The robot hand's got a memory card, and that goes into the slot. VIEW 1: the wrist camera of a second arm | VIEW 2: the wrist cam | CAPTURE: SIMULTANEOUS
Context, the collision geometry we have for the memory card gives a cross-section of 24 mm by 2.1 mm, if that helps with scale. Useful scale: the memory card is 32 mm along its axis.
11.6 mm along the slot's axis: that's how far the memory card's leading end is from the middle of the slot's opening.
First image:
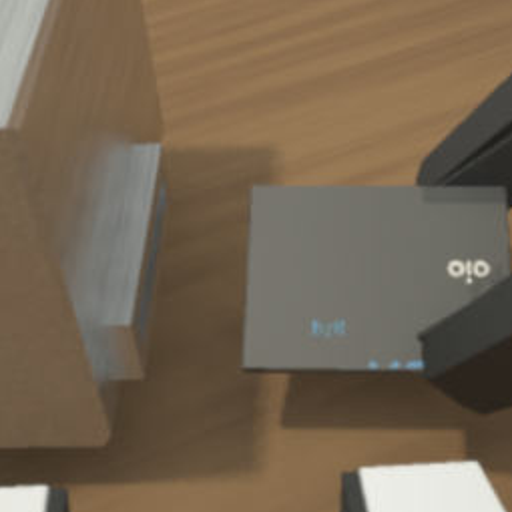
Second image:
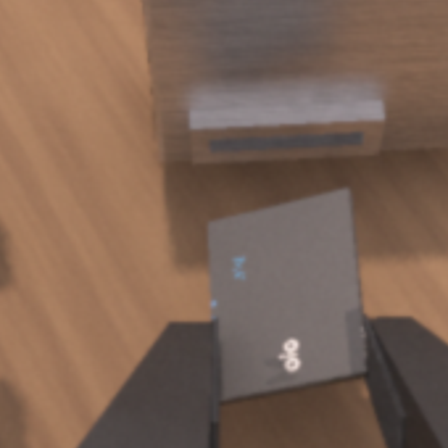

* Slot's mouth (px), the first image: (153, 254)
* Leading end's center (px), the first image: (247, 276)
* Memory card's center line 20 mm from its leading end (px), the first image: (410, 278)
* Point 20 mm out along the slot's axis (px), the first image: (315, 251)
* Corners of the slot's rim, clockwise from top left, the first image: (162, 176), (165, 196), (142, 342), (138, 322)
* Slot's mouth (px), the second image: (286, 142)
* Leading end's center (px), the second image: (278, 207)
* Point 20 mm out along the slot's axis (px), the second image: (297, 245)
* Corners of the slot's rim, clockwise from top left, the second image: (209, 139), (364, 131), (362, 144), (210, 152)
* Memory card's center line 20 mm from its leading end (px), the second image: (285, 318)
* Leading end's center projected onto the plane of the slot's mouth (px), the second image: (273, 149)
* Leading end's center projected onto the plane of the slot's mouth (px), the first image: (153, 278)
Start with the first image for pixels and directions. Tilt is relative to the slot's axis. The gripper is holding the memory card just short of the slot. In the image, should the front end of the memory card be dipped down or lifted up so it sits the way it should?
down
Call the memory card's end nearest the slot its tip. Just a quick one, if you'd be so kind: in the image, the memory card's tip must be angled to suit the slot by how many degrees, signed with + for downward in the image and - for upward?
+2°
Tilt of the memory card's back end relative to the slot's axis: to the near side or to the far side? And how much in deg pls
0 deg
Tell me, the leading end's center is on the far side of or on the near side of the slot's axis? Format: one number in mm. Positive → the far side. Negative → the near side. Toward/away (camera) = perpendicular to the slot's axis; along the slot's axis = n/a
-0.1
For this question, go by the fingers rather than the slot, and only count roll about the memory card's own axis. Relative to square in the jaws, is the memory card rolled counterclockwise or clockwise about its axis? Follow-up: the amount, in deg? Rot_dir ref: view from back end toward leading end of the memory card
22 deg counterclockwise
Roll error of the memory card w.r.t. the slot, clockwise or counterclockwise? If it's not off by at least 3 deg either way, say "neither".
Counterclockwise
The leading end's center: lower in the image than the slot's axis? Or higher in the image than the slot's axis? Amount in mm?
2.9 mm lower
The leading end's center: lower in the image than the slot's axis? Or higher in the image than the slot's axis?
Lower
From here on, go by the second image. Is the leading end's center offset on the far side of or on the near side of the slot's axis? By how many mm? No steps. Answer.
1.8 mm to the far side
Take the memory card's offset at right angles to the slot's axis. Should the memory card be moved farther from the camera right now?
No
